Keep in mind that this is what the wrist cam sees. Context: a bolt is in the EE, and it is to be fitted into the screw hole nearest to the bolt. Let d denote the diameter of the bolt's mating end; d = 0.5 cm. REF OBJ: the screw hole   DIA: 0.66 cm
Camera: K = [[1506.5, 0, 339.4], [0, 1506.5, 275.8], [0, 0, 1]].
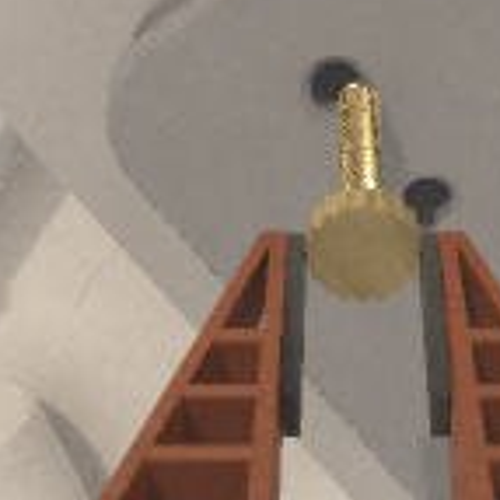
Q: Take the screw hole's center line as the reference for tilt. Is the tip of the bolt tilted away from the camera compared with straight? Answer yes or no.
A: no
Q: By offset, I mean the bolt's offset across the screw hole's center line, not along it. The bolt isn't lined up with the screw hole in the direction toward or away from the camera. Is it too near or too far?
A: Too far
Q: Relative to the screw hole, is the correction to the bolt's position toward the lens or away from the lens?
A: Toward the lens
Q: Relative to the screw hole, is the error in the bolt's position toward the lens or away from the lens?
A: Away from the lens
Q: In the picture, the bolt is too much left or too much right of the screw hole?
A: Too much right
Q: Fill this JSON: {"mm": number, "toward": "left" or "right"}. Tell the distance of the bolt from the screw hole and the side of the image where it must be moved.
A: {"mm": 2.6, "toward": "left"}
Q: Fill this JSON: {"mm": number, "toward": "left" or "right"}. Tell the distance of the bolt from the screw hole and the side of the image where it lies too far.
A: {"mm": 2.6, "toward": "right"}
